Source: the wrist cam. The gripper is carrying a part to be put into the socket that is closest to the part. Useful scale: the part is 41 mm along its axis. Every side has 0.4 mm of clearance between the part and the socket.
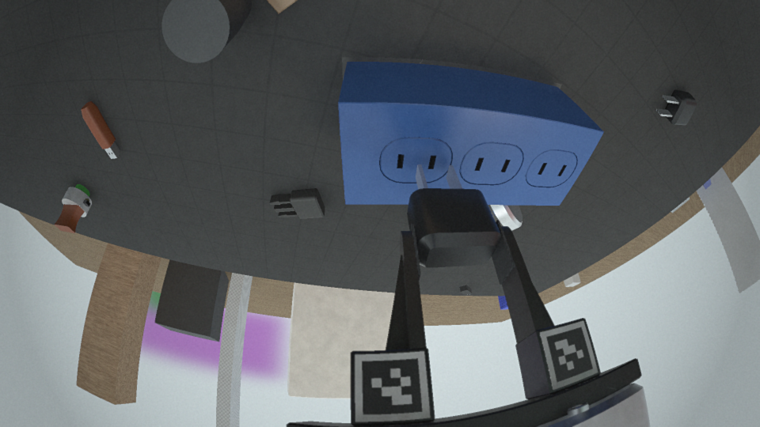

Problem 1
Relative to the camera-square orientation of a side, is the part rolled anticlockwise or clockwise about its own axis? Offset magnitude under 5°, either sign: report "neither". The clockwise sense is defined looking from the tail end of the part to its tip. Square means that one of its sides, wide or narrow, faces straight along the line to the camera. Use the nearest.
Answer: Clockwise
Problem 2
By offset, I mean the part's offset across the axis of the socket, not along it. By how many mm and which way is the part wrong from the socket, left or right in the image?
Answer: 5.9 mm right
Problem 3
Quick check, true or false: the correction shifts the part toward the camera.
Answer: True
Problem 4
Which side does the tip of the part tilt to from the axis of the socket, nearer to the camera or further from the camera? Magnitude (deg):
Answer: Further, 3.9°
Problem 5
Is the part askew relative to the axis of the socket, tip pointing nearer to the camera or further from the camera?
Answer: Further
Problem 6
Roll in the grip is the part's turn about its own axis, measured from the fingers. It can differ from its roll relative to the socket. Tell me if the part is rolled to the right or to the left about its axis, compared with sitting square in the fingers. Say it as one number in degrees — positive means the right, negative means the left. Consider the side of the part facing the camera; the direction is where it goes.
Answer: +3.5
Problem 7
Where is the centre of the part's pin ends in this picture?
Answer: [433, 170]
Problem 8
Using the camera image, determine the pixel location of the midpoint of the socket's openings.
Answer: [416, 161]
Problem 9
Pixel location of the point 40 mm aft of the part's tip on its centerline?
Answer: [459, 253]
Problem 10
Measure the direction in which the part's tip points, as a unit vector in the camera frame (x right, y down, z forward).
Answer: [-0.05, -0.71, 0.70]
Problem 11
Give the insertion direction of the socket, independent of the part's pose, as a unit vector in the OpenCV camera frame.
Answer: [-0.03, -0.76, 0.64]
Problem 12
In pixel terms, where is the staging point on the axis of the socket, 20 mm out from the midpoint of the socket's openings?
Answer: [423, 199]
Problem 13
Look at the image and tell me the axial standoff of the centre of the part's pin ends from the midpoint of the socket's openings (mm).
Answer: 3.1 mm
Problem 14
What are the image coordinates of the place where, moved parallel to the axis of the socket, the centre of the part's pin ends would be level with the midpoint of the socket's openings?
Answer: [432, 165]
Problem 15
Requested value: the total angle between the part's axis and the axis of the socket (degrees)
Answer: 4.6°
